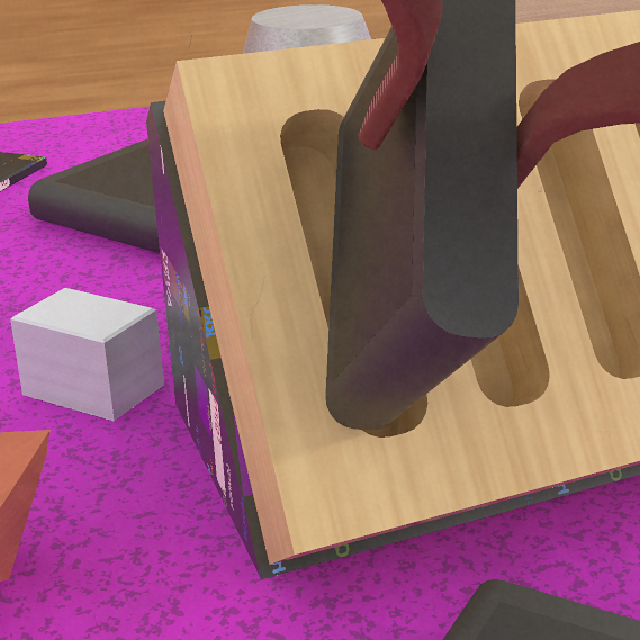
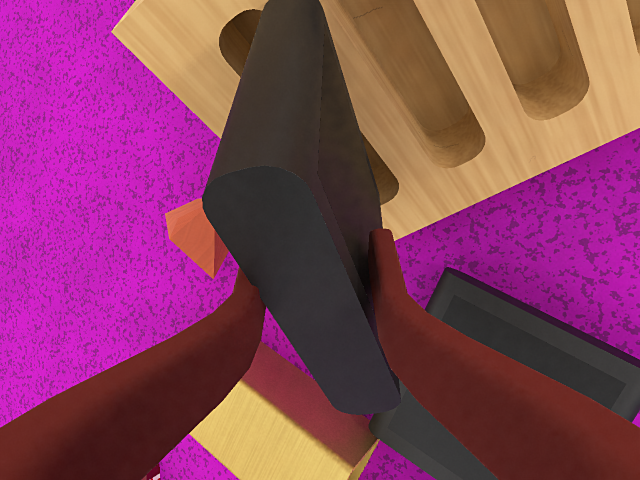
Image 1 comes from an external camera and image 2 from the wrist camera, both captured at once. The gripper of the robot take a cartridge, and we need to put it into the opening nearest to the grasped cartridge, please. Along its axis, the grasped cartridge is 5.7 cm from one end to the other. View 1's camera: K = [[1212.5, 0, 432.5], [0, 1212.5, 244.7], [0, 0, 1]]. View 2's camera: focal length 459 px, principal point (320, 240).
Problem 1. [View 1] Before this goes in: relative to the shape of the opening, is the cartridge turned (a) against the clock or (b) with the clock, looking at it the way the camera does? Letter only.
b

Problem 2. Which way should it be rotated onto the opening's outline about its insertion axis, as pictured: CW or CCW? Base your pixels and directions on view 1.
CCW

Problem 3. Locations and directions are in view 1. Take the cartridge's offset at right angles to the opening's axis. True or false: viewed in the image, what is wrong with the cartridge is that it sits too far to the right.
True

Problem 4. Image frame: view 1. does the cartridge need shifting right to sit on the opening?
no

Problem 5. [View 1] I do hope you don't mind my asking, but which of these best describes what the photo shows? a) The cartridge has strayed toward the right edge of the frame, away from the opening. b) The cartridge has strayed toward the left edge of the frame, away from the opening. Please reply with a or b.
a

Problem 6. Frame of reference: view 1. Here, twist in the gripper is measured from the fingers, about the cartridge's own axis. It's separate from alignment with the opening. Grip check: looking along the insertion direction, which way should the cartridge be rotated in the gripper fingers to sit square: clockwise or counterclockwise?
Clockwise

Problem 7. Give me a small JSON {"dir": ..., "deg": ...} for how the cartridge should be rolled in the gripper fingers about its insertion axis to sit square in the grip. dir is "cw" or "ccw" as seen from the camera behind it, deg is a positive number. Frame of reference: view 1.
{"dir": "cw", "deg": 18}

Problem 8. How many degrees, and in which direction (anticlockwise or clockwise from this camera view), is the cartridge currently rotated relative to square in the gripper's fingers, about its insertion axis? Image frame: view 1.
18°, anticlockwise

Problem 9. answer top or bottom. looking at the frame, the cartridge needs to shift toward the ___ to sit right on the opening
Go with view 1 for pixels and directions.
bottom

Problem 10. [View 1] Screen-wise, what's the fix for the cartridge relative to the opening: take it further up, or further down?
Take it further down on the screen.
